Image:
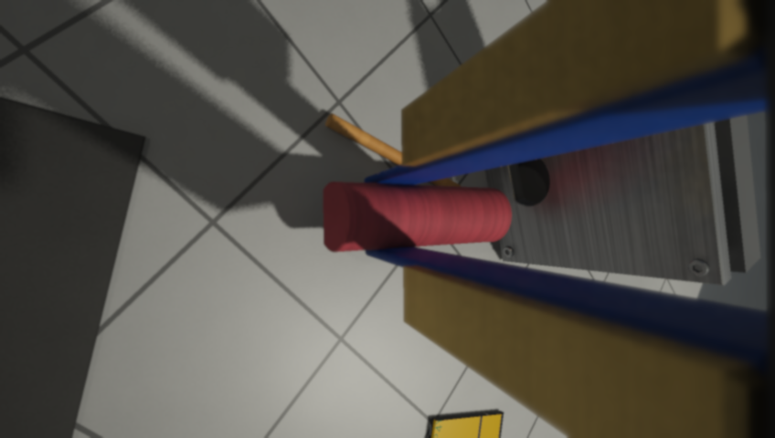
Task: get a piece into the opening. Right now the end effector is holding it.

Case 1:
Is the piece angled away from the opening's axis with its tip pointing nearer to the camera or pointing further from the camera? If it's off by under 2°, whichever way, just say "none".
further
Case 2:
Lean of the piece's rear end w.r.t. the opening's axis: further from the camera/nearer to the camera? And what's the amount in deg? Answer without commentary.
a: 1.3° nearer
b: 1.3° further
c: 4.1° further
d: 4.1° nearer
d
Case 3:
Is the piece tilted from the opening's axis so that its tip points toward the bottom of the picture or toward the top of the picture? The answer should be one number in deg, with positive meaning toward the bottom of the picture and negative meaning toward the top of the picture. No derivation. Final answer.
14.6
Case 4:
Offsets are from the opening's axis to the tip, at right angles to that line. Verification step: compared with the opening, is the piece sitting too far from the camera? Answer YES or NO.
YES
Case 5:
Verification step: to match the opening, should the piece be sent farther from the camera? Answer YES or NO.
NO
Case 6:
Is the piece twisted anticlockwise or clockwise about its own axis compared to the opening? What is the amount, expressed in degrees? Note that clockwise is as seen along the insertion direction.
0.0°
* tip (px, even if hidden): [490, 214]
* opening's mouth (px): [524, 178]
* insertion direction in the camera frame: [0.80, -0.28, 0.53]
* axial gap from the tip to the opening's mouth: 18 mm
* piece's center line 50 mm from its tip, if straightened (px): [391, 254]
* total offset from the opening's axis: 12 mm
